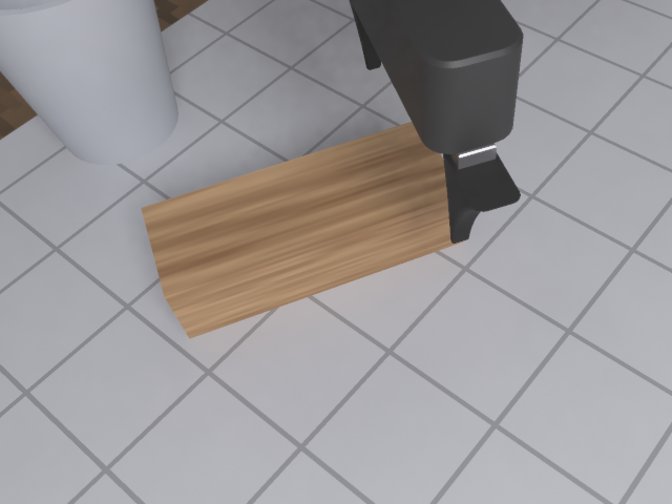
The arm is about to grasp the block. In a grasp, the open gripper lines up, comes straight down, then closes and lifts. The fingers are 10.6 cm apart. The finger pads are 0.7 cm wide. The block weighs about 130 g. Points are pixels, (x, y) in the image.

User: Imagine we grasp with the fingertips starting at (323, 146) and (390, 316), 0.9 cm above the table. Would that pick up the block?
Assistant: Yes.
